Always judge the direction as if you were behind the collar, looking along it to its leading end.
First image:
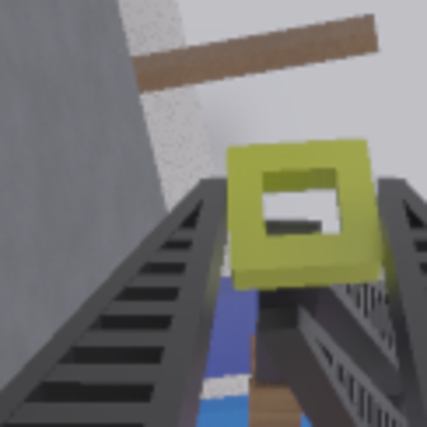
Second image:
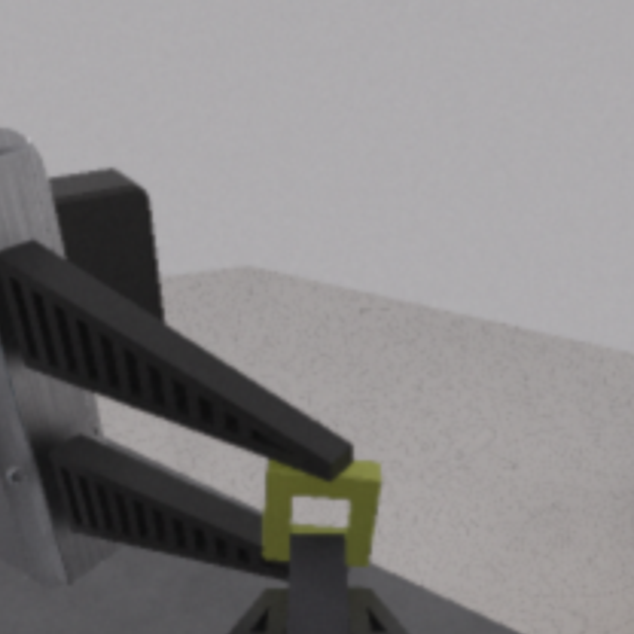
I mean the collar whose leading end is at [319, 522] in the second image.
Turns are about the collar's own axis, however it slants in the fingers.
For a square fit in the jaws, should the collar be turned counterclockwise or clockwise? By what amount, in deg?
Clockwise, 4 degrees
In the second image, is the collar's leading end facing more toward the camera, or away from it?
Toward
